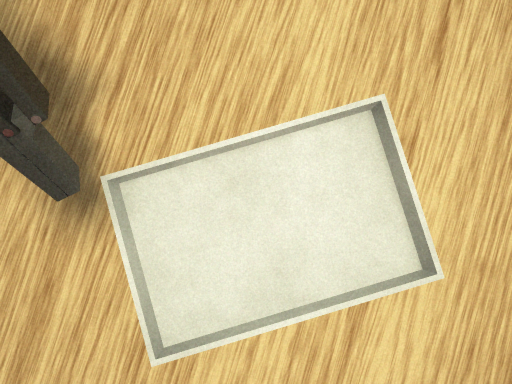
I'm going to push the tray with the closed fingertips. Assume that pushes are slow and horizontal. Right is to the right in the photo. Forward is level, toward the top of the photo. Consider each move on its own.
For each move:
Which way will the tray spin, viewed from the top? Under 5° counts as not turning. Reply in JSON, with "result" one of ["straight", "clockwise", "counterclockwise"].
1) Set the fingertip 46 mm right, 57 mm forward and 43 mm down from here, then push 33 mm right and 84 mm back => {"result": "counterclockwise"}
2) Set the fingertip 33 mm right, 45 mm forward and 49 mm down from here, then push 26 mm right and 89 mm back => {"result": "counterclockwise"}
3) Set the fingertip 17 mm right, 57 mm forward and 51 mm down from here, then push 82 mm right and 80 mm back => {"result": "counterclockwise"}
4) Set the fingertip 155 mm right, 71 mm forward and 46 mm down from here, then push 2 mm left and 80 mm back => {"result": "clockwise"}
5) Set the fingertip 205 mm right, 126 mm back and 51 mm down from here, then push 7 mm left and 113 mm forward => {"result": "counterclockwise"}
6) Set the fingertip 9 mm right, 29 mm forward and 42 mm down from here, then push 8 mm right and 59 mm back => {"result": "counterclockwise"}
